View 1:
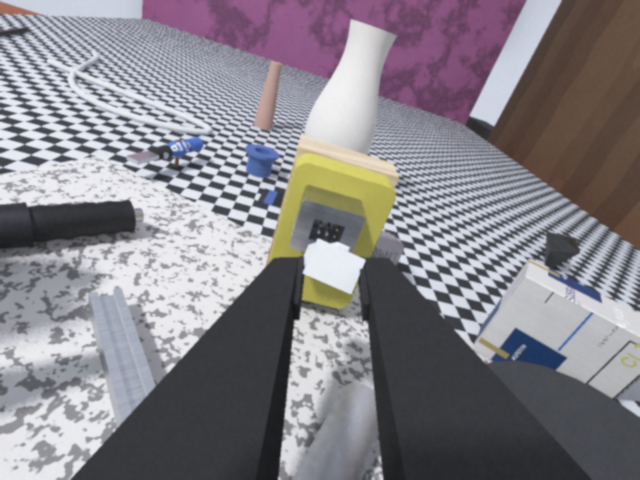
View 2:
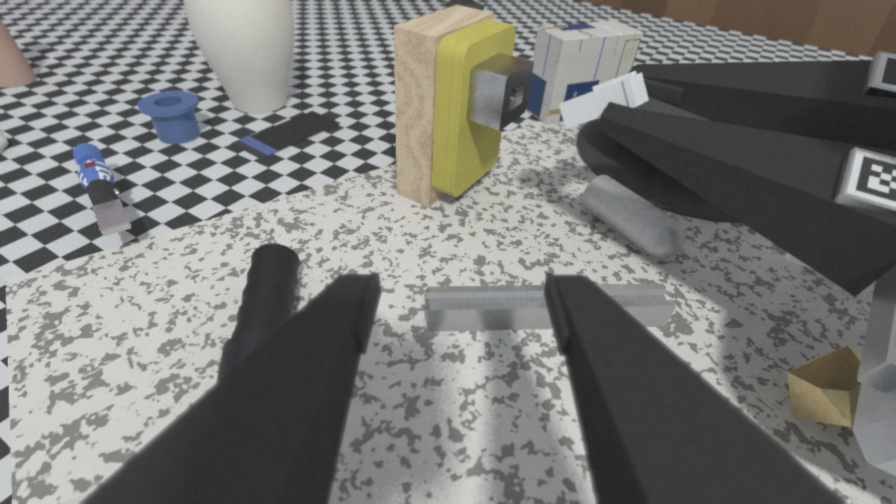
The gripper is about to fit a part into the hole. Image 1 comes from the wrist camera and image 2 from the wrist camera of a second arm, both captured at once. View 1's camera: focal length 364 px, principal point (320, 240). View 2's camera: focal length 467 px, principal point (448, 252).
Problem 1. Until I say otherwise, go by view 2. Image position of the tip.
(568, 113)

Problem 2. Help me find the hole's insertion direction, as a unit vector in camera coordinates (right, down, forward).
[-0.84, -0.39, 0.38]

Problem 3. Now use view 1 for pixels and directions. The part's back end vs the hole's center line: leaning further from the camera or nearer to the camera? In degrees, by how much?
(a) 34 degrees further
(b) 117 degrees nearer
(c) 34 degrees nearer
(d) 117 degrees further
c

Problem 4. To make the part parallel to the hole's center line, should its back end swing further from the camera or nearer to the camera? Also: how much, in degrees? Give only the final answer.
Further, 34 degrees

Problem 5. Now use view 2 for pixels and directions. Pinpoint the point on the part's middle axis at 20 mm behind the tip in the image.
(624, 94)

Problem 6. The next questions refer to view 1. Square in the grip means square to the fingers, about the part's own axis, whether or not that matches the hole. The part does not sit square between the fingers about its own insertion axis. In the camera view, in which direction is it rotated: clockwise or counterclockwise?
Clockwise

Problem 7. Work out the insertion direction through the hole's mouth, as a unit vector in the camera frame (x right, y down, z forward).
[0.03, -0.50, 0.86]

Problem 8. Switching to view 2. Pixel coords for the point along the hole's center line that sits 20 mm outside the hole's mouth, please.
(567, 111)

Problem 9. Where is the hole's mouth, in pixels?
(516, 96)

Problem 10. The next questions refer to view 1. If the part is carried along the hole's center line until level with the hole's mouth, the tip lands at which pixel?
(321, 231)

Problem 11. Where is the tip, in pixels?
(319, 264)

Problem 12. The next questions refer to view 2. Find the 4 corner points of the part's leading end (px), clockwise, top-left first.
(558, 104), (571, 99), (578, 122), (565, 128)

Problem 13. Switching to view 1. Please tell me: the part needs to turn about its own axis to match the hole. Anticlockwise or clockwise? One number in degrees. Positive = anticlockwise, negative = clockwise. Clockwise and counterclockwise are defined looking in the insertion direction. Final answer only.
9

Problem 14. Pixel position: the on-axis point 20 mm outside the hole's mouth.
(325, 264)

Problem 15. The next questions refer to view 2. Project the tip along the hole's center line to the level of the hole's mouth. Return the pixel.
(514, 97)

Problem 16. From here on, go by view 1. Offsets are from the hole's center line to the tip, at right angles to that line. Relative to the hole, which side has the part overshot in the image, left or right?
Left

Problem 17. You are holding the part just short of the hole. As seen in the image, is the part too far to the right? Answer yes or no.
No

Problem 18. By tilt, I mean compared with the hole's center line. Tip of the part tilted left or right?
Left

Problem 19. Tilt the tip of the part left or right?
Right

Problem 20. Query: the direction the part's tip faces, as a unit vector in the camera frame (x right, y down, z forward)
[-0.15, 0.05, 0.99]

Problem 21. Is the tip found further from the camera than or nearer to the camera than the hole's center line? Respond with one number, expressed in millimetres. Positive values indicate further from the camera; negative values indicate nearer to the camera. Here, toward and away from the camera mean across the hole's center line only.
-0.6

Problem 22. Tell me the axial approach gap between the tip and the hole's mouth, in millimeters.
21.3 mm

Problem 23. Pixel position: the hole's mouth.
(326, 233)

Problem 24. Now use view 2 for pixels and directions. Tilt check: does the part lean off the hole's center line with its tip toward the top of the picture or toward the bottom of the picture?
Down

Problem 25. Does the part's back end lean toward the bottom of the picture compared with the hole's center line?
No
